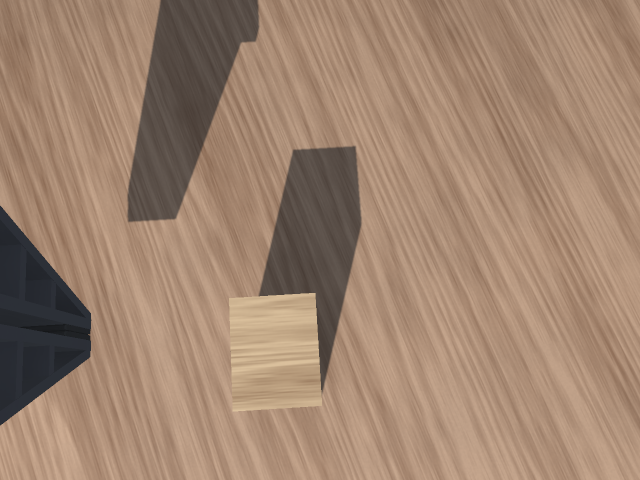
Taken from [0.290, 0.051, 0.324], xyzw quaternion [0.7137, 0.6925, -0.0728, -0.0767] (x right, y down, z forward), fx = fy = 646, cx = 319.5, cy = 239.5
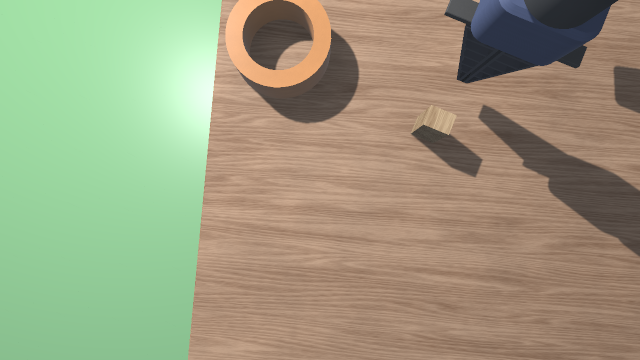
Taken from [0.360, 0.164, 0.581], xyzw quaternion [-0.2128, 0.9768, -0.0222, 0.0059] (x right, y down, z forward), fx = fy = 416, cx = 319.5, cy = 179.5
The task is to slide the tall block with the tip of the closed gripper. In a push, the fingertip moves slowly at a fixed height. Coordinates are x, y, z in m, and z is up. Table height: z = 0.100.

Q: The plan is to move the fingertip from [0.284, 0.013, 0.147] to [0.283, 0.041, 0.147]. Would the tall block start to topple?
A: Yes
